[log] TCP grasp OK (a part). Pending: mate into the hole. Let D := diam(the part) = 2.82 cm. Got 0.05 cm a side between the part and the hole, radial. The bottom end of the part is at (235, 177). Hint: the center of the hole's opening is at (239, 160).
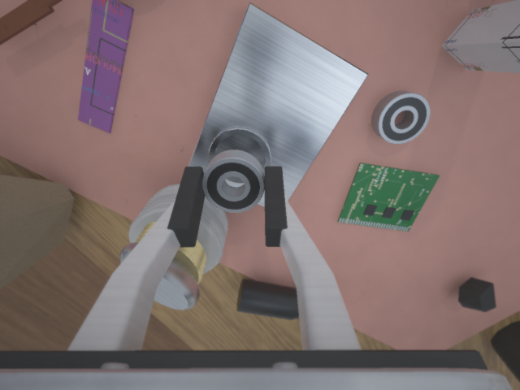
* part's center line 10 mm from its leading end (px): (233, 186)
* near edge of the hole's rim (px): (244, 135)
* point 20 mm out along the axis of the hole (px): (236, 174)
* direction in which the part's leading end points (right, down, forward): [0.00, -0.49, 0.87]
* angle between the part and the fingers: 19°
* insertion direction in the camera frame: [0.00, -0.49, 0.87]
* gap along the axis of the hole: 23.0 mm
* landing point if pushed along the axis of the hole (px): (238, 160)
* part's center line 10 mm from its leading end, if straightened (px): (233, 186)
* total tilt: 0°
